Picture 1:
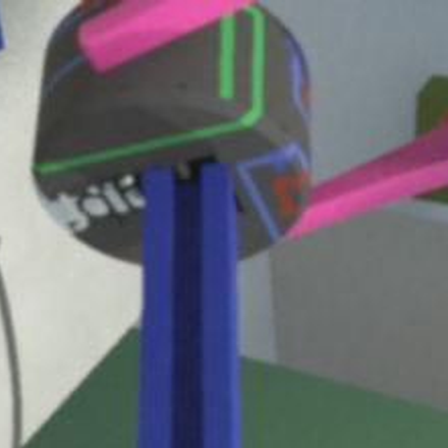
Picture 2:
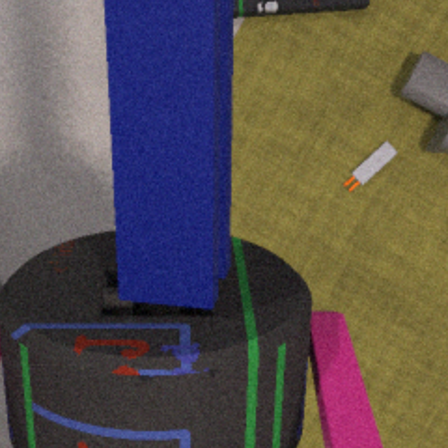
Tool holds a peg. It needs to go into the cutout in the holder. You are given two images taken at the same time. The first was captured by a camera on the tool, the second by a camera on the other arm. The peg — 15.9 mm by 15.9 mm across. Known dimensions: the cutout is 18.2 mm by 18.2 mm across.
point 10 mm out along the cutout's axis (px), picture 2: (156, 238)
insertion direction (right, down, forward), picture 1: [0.02, -0.93, 0.36]

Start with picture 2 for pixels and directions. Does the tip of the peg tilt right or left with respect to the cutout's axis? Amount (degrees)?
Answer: 1° right

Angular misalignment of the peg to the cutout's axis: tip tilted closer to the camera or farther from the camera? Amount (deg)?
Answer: 2° farther

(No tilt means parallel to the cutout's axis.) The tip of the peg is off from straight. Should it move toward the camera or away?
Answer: toward
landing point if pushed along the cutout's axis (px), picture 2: (176, 297)

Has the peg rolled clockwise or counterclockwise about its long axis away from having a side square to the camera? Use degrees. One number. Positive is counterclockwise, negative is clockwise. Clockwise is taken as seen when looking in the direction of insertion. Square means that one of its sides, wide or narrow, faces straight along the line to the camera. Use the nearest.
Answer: -14
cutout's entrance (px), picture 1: (186, 194)

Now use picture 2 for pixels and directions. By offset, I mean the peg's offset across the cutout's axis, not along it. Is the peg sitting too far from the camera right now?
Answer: No

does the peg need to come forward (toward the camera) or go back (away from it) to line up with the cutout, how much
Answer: back, 2.7 mm
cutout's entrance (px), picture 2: (156, 290)

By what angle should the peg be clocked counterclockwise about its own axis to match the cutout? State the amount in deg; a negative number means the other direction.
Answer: 13

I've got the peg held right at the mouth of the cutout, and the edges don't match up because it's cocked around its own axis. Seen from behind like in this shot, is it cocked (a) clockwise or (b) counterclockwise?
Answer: a
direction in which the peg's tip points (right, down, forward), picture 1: [-0.02, -0.94, 0.35]
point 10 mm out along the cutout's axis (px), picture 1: (185, 236)
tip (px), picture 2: (176, 282)
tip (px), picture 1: (192, 193)
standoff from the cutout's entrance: 2.8 mm
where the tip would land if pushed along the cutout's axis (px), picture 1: (192, 181)

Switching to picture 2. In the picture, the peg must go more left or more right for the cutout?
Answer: More left

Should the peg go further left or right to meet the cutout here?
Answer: left
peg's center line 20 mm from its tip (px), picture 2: (174, 173)
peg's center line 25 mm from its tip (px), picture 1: (191, 304)
